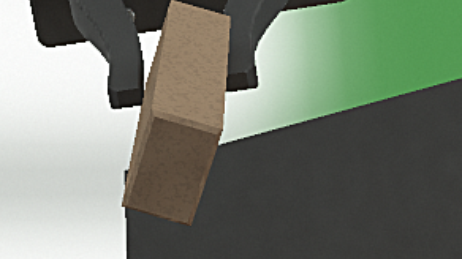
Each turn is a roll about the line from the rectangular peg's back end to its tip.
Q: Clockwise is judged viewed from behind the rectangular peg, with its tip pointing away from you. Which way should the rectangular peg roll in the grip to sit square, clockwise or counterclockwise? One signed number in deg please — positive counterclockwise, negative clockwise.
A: -25.4
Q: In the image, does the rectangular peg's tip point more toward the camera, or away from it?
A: Toward
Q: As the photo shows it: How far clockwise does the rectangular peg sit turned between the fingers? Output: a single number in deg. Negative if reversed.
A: 25.4
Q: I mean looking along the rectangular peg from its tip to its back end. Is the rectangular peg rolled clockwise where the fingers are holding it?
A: Yes
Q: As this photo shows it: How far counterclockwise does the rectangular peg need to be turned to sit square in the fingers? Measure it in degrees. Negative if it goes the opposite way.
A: 25.4
